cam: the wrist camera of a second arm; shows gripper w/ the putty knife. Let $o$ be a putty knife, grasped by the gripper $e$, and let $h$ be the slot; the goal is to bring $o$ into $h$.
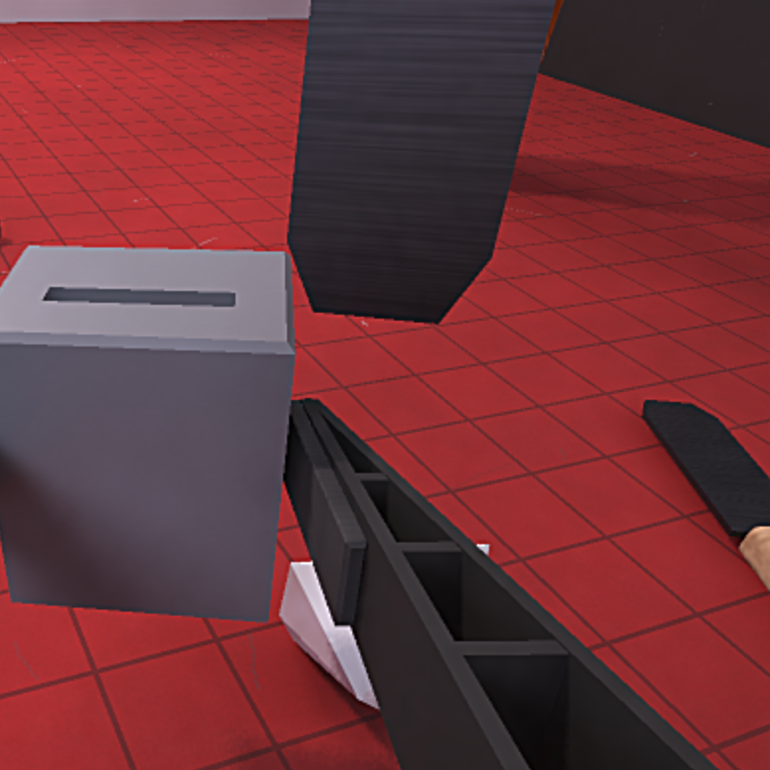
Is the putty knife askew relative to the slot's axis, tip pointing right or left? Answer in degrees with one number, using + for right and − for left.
-1

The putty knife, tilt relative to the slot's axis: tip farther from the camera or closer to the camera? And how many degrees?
3° closer

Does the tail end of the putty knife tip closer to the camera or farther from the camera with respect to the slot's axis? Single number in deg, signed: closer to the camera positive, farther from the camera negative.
-3

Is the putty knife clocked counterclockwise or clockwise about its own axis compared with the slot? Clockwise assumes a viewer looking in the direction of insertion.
clockwise

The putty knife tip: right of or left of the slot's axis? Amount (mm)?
27.5 mm right

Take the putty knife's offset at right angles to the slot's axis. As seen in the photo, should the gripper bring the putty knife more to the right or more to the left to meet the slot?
It should bring it more to the left.

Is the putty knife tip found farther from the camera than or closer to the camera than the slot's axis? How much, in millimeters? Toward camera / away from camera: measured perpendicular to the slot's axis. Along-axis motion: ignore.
3.8 mm closer

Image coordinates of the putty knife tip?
(374, 316)

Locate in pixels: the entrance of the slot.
(139, 296)

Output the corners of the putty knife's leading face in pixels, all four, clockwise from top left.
(313, 308), (438, 321), (438, 324), (312, 312)

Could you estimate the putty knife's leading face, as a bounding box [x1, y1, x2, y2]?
[312, 308, 438, 324]

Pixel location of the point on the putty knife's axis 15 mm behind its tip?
(398, 179)

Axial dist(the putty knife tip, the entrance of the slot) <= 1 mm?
yes

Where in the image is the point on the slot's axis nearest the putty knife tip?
(139, 294)

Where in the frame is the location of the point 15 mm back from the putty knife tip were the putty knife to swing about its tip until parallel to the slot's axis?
(396, 181)

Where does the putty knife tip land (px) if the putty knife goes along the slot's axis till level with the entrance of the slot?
(374, 319)
